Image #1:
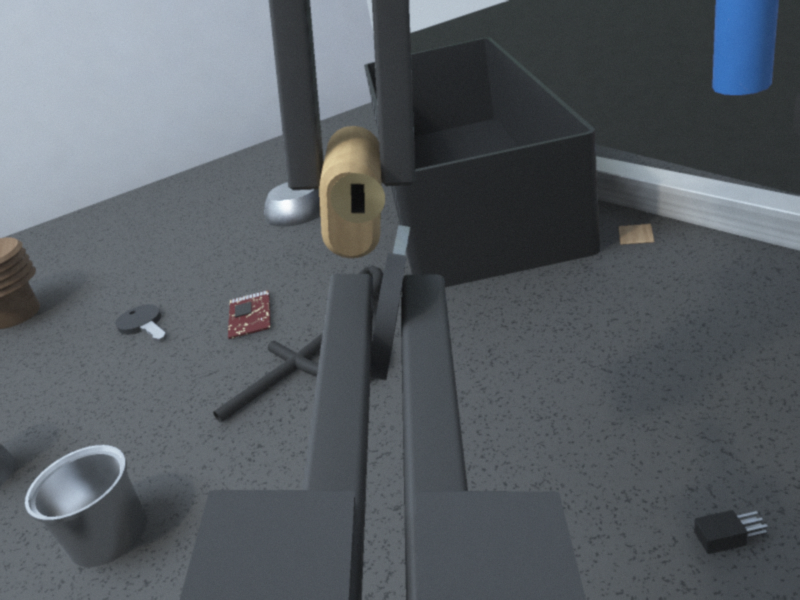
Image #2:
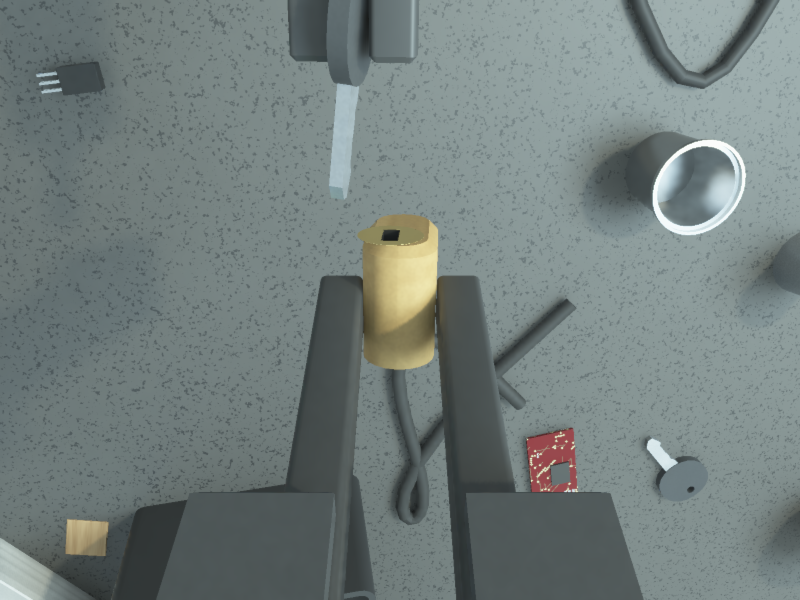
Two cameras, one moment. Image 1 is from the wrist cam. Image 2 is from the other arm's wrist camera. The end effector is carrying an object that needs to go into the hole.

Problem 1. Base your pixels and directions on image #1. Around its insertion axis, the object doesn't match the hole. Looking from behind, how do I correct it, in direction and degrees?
Counter-clockwise by 6°
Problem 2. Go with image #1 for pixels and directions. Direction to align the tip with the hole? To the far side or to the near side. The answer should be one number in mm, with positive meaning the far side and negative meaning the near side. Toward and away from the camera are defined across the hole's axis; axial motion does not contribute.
-6
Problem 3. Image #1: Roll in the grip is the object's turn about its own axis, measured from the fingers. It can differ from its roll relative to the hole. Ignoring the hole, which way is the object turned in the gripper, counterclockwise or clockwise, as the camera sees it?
It's turned clockwise in the gripper.
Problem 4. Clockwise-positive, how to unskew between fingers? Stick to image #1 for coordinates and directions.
-6°
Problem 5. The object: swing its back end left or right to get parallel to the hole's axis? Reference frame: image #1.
right
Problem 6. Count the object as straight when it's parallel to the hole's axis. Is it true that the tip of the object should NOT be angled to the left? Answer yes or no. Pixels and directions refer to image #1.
no
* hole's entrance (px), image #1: (357, 198)
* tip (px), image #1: (403, 233)
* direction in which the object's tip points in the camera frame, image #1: [0.10, -0.56, 0.82]
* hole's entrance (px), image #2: (390, 235)
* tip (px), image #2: (338, 197)
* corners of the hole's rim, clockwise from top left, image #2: (383, 229), (400, 229), (397, 241), (380, 240)
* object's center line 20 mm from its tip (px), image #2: (347, 96)
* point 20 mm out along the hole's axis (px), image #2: (391, 132)
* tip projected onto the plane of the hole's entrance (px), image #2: (339, 225)
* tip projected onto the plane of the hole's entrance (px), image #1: (403, 221)
